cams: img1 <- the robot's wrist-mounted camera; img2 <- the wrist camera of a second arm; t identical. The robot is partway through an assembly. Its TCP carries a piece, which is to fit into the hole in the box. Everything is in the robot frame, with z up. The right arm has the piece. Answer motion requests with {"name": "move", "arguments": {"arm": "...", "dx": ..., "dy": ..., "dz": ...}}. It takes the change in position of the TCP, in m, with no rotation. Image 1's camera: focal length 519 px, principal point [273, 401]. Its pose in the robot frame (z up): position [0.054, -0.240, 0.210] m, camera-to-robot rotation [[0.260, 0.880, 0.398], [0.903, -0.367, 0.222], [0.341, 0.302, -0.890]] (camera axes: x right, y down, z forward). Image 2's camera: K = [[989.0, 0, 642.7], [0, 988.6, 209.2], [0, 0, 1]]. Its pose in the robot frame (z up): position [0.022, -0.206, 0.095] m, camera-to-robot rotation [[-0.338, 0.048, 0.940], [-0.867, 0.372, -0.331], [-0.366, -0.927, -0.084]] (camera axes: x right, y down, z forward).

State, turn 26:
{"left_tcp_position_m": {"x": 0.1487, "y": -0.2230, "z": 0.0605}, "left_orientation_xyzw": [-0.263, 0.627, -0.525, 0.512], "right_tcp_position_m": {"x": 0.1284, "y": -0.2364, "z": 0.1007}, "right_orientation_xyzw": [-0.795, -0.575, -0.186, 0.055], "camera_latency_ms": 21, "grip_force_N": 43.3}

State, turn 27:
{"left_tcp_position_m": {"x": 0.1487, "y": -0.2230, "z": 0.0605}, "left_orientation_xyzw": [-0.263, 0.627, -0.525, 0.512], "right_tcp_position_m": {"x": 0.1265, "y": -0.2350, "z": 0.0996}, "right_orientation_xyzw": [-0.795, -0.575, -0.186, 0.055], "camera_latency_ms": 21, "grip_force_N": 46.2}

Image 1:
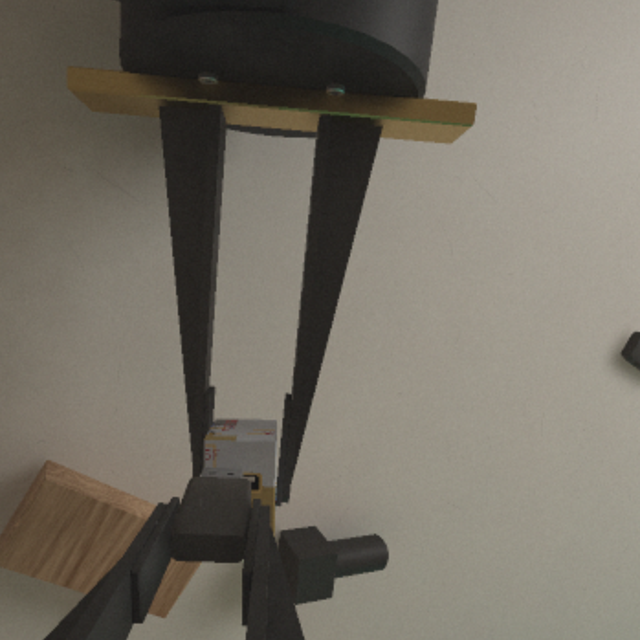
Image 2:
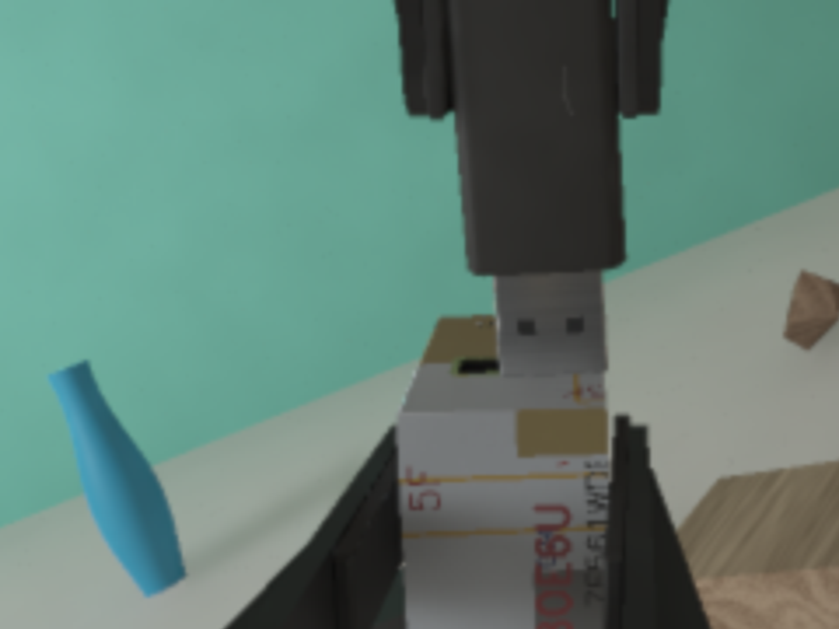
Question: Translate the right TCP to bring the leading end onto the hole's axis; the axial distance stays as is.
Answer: {"name": "move", "arguments": {"arm": "right", "dx": 0.0037, "dy": 0.0036, "dz": 0.0021}}

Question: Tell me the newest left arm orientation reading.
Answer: [-0.263, 0.627, -0.525, 0.512]

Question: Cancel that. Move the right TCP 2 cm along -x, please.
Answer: {"name": "move", "arguments": {"arm": "right", "dx": -0.0200, "dy": 0.0000, "dz": 0.0000}}

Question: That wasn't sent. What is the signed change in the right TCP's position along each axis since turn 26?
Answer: {"x": -0.0019, "y": 0.0014, "z": -0.0011}
